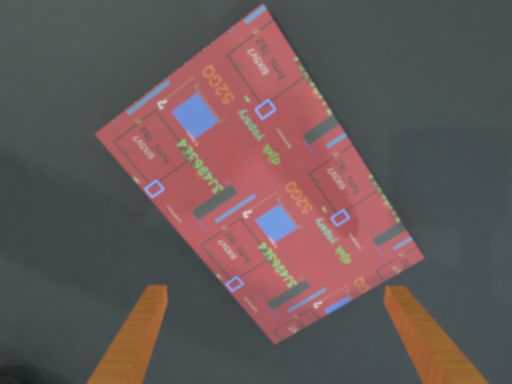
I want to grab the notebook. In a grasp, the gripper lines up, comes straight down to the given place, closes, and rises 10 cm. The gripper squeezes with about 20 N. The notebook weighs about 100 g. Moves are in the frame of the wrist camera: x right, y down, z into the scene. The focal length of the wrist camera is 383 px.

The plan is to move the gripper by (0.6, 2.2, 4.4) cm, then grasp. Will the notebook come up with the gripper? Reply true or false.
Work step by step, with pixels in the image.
Open fingertips: (199, 313) and (368, 314)
Their height above the table: 0.9 cm
Way in: clear.
The fingers overlap it by 0.3 cm from their tips.
They meet a corner or a slope.
That's too steep for friction to hold.
Answer: false

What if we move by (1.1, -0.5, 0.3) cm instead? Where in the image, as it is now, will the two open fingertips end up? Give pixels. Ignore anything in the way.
(196, 279) and (409, 279)

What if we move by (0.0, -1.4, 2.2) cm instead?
(178, 249) and (368, 249)
